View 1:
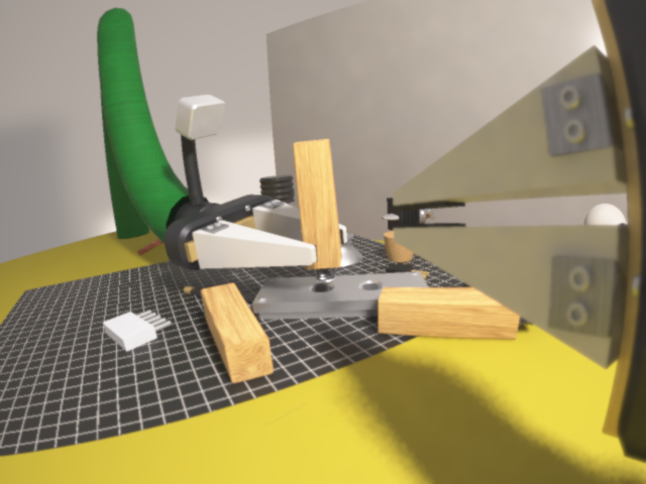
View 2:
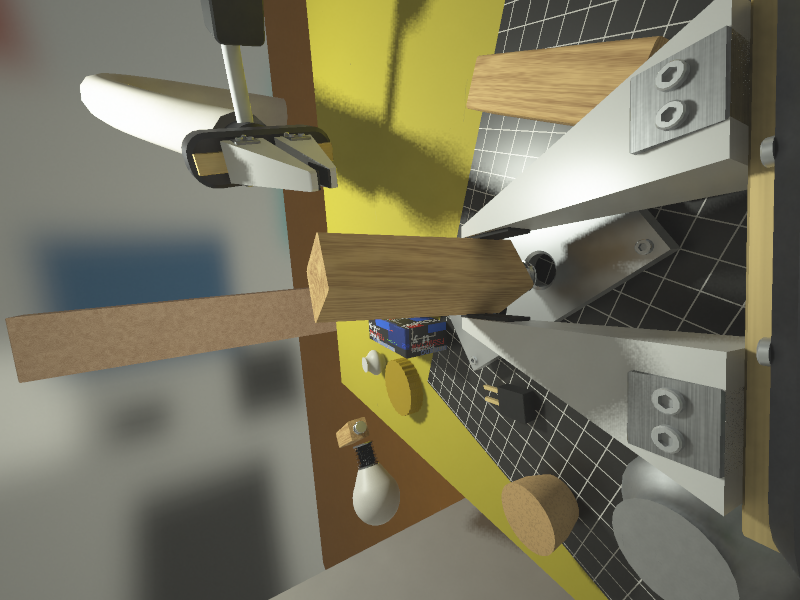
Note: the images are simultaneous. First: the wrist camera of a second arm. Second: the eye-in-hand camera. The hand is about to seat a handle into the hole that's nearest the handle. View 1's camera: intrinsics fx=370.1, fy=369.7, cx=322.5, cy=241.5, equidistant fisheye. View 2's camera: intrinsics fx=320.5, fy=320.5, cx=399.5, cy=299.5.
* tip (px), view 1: (326, 278)
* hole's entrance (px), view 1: (321, 287)
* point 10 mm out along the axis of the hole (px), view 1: (320, 275)
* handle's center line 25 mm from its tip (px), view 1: (322, 246)
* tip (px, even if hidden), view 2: (523, 277)
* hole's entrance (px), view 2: (538, 270)
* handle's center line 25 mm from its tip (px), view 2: (484, 277)
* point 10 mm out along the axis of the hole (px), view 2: (524, 272)
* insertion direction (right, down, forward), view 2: [0.88, -0.12, 0.47]
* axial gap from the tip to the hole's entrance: 7 mm
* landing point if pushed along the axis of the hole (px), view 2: (534, 275)
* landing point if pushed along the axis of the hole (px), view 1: (326, 287)
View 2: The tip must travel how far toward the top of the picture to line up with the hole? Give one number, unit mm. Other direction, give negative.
2
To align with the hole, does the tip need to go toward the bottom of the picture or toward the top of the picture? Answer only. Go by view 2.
up
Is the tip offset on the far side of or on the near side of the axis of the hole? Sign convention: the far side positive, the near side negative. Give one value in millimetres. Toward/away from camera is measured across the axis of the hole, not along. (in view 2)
3
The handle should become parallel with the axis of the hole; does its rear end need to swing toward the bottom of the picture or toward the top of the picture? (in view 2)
down
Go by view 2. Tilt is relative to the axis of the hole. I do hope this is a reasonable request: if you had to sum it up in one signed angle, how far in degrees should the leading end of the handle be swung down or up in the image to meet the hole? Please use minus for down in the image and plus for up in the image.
+4.4°
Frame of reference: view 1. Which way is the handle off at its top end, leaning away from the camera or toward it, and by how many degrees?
Toward the camera, 3.9°
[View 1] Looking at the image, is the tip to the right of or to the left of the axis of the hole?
right
